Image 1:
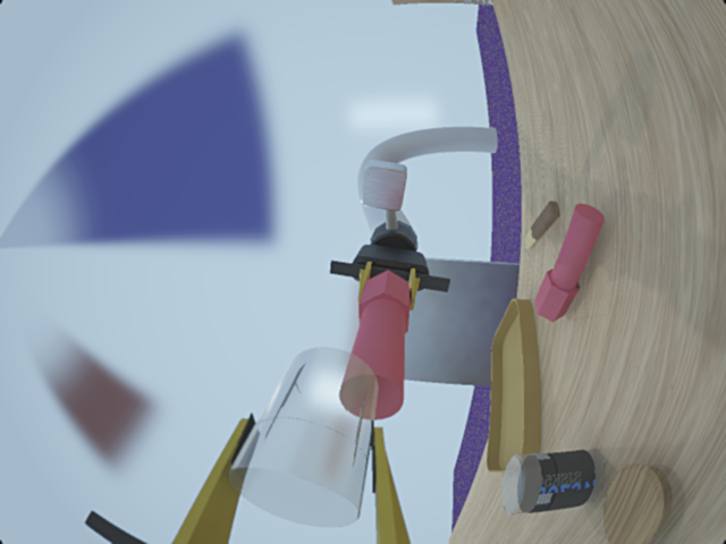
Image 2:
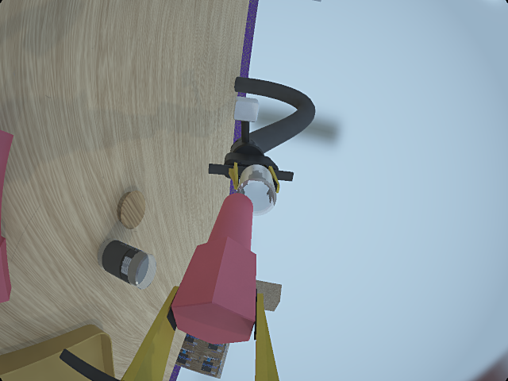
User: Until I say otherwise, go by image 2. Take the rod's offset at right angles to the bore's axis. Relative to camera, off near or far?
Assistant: Far

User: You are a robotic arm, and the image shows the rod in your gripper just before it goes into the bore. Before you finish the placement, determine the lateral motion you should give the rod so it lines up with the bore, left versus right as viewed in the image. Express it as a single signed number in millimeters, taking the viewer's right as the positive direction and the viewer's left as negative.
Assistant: +16.4 mm

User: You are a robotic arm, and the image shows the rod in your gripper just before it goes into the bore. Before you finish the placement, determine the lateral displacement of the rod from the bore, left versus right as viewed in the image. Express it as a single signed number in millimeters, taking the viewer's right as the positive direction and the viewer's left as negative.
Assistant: -16.4 mm
